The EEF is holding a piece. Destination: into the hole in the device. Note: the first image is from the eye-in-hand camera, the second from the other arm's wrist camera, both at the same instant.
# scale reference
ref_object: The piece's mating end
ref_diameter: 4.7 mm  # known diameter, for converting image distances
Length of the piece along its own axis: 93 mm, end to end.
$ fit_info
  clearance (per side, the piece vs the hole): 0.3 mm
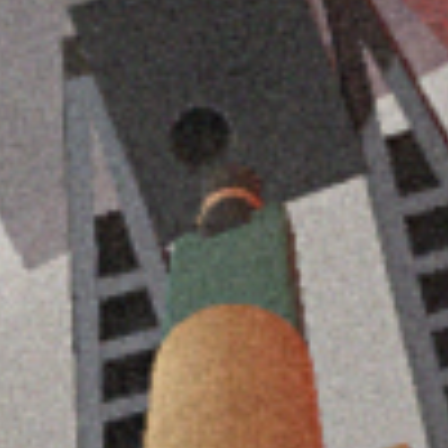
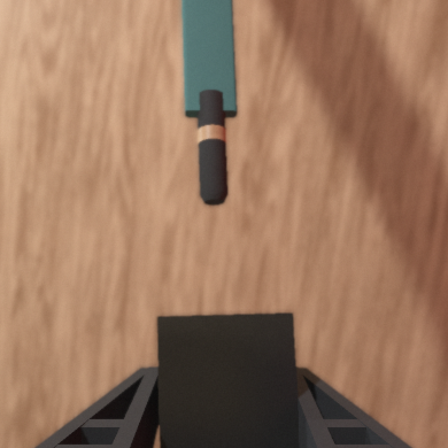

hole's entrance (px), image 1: (202, 136)
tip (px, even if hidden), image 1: (232, 188)
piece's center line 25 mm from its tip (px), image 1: (233, 278)
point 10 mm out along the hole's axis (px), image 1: (200, 162)
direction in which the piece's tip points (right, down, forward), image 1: [-0.01, -0.26, 0.97]
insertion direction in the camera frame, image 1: [-0.01, -0.26, 0.97]
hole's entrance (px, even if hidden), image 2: (203, 320)
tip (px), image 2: (214, 202)
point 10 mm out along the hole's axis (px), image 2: (201, 257)
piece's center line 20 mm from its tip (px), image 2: (210, 84)
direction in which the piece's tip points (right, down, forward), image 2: [0.04, 0.99, -0.12]
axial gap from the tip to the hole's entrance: 18.7 mm
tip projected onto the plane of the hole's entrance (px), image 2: (218, 319)
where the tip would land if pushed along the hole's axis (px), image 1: (231, 137)

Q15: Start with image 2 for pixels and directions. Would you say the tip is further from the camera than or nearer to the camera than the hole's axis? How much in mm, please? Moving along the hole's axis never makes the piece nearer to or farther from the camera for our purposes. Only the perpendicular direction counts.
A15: 0.8 mm nearer

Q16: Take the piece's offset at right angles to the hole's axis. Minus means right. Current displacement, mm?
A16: -2.4 mm

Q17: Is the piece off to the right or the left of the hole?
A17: It's off to the right.
